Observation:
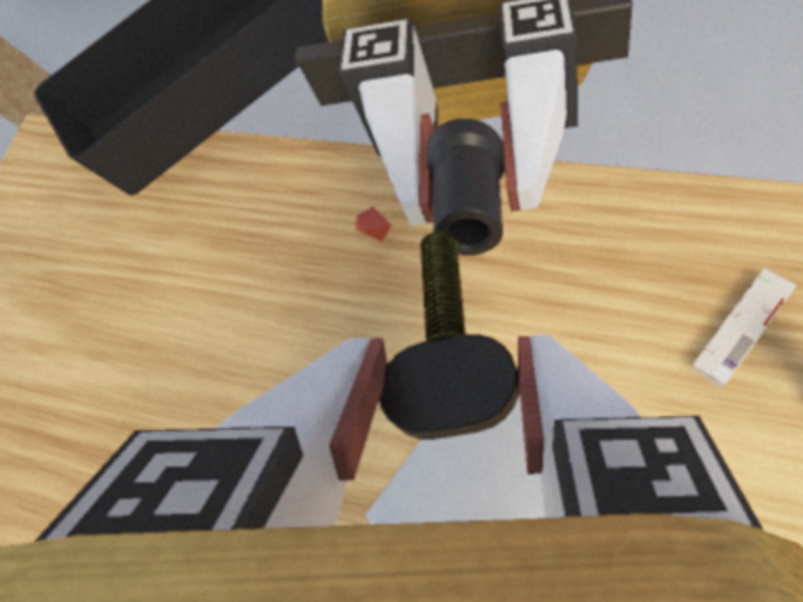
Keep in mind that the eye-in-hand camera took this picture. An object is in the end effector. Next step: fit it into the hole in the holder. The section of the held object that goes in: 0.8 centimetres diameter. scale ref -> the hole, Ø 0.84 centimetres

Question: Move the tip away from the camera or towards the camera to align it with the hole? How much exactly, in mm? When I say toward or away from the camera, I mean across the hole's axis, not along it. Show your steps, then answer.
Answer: Tip at [438, 243], hole at [468, 234]
Gap along the axis ≈ 0.4 mm
Pushed straight in, it lands at [438, 241]
Its miss has a component of 7.4 px away from the camera
Scale that way ≈ 3.18 px/mm
Offset = 7.4 / 3.18 = 2.3 mm
Answer: 2.3 mm towards
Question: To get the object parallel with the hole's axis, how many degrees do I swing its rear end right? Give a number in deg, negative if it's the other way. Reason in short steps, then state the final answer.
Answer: Tip at [438, 243]
30 mm back along its center line: [448, 373]
If it were straight, that would be at [438, 373]
The difference has a component of 10.4 px right
At about 5.55 px/mm, that's 10.4 / 5.55 = 1.9 mm
Its rear end leans asin(1.9 / 30) = 4° that way, so its tip points left
Answer: -4
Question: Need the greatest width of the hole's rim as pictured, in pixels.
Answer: 41
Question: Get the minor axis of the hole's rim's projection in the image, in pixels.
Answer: 27
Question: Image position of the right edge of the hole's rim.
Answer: [488, 235]
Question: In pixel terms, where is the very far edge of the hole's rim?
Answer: [468, 247]
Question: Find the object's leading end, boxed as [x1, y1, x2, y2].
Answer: [420, 230, 457, 254]
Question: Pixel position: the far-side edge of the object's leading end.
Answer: [439, 254]
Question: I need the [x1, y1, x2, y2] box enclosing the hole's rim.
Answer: [448, 221, 488, 247]
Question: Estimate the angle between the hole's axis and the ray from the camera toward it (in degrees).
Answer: 50
